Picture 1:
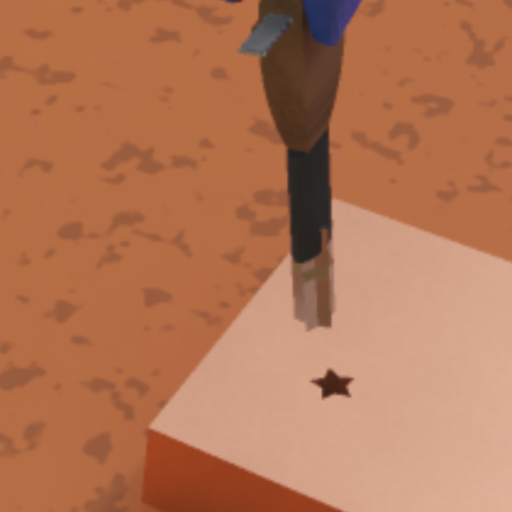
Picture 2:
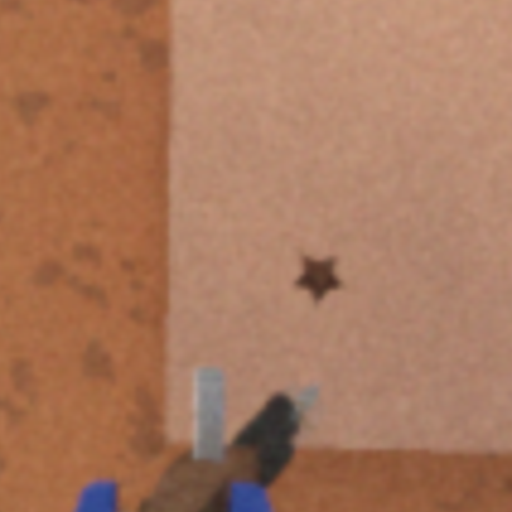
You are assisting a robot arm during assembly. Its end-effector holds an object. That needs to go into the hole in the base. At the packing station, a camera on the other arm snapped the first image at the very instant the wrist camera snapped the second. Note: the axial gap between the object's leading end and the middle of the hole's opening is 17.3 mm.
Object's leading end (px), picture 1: (315, 319)
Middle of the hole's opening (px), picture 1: (333, 384)
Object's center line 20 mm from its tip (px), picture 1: (308, 168)
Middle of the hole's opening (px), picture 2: (318, 277)
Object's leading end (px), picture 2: (305, 400)
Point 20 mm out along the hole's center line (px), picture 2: (311, 310)
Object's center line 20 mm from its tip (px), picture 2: (254, 459)
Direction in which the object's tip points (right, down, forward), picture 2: [0.25, -0.11, 0.96]
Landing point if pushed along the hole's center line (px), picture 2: (312, 364)
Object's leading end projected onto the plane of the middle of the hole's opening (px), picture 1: (296, 429)
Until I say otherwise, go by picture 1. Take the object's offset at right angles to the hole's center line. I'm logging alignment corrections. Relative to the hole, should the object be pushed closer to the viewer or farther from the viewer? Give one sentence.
It should be pushed farther from the viewer.
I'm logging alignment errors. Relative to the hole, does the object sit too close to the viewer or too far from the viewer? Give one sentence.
It sits too close to the viewer.
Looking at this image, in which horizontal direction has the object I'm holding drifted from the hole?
To the left.
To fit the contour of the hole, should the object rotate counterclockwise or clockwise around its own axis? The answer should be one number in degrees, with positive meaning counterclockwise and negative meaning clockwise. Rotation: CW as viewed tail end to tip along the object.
0.0
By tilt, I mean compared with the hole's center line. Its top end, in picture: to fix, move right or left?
right
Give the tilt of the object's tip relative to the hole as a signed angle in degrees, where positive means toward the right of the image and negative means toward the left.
+9.9°
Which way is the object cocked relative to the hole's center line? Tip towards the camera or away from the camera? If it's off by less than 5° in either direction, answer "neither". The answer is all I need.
neither
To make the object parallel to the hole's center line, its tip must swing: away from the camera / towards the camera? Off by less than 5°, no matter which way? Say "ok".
ok
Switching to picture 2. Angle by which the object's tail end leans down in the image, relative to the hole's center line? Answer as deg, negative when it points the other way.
+2.0
